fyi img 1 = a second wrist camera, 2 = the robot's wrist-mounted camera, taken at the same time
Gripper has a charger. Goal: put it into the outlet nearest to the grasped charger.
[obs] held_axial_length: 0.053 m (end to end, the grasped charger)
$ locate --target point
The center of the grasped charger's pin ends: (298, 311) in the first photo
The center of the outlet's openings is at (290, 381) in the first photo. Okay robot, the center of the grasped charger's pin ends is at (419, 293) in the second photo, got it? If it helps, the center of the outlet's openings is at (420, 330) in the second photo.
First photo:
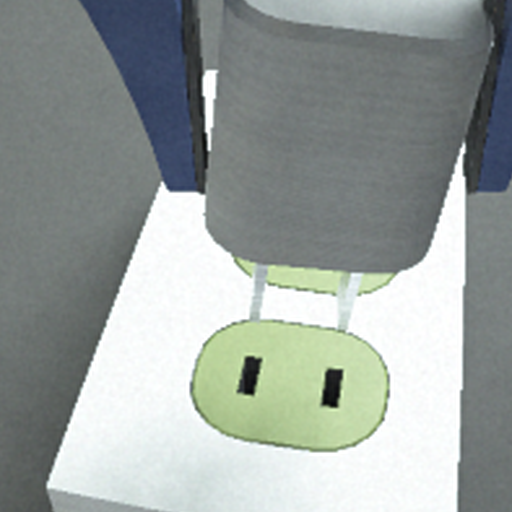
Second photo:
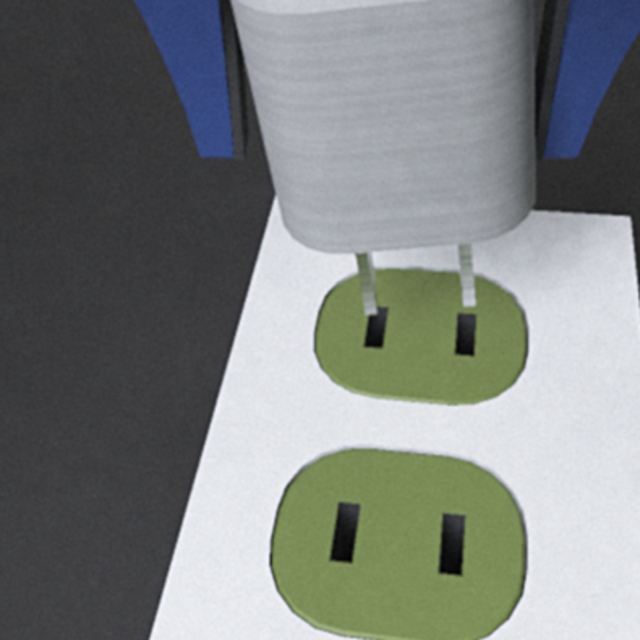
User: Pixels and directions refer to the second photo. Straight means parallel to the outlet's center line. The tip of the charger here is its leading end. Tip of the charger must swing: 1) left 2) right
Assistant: 1
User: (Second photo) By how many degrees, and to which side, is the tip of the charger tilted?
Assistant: 4° to the right
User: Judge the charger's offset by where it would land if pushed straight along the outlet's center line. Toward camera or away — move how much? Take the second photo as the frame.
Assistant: 3.7 mm away from the camera.
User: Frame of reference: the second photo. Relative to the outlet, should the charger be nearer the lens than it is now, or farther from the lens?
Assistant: Farther
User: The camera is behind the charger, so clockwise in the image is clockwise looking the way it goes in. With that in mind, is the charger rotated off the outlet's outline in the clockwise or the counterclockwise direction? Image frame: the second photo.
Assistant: It's rotated off in the counterclockwise direction.
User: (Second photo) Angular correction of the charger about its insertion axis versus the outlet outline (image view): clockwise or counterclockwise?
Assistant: clockwise
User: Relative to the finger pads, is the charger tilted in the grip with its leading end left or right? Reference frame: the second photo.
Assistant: right
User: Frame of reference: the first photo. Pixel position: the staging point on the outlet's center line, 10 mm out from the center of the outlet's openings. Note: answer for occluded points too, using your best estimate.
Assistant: (294, 339)
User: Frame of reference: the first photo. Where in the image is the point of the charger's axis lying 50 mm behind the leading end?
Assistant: (357, 11)
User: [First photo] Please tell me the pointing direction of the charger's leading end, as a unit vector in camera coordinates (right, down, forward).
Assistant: [-0.13, 0.77, 0.63]
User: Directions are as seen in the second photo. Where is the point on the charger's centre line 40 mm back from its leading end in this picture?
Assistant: (389, 44)
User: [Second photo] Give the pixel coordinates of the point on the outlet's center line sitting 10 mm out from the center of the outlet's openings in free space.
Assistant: (420, 282)
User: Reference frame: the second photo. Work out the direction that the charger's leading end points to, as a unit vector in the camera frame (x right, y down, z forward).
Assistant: [0.13, 0.76, 0.63]
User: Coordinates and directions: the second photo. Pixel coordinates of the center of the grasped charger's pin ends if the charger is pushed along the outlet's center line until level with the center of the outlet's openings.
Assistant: (419, 351)
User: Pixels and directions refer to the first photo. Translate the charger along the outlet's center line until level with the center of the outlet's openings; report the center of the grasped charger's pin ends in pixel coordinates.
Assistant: (293, 363)
